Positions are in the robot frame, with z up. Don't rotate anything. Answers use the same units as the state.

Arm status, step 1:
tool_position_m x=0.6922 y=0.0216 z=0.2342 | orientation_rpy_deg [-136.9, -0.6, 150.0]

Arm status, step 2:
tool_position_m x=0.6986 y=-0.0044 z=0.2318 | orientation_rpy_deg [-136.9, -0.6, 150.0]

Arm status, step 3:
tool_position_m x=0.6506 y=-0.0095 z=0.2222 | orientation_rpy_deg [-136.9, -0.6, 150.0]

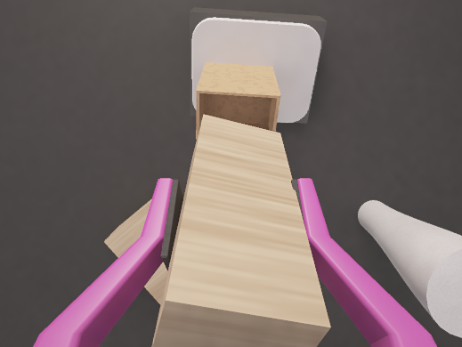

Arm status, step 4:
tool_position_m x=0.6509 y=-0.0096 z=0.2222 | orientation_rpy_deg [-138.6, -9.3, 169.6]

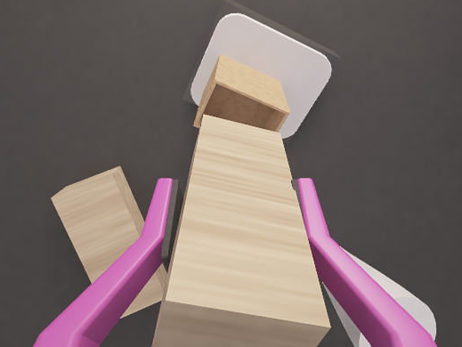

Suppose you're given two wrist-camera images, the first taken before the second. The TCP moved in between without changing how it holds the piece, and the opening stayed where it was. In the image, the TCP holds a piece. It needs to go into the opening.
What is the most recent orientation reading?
[-138.6, -9.3, 169.6]
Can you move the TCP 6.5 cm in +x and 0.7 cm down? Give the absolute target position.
x=0.7159 y=-0.0096 z=0.2152
